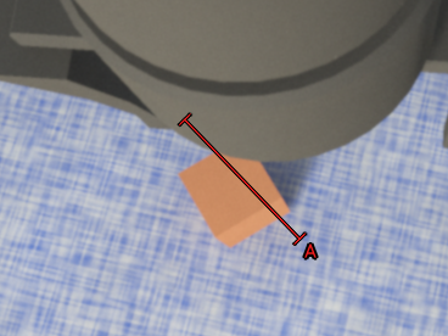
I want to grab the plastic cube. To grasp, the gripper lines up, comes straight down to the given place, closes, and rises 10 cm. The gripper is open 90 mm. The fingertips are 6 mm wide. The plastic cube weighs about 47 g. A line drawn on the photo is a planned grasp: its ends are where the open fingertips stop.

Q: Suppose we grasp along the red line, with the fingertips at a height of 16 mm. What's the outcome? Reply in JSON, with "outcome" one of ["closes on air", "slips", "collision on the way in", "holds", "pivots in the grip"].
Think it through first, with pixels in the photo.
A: Open fingertips: (184, 119) and (299, 238)
Way in: clear.
The fingers overlap it by 21 mm from their tips.
Width at the pads: 38 mm
Once gripped, the pads press on it about 5° from head-on.
Weight: about 47 g
Center of mass: (236, 193), 7 mm horizontally from the middle of where it's gripped
The pads can hold that.
Answer: {"outcome": "holds"}
